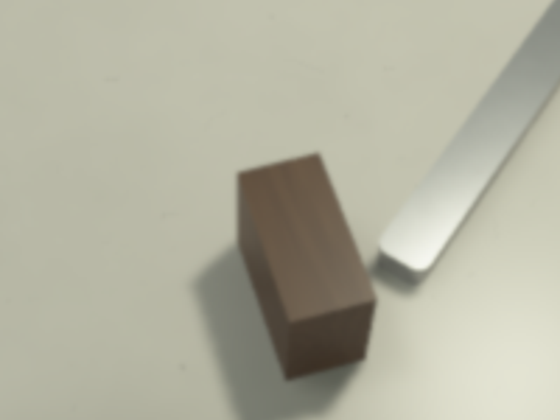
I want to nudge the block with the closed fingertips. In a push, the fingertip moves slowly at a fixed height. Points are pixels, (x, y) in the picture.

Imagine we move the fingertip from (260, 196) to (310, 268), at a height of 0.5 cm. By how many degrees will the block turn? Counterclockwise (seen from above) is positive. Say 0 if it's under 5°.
-14
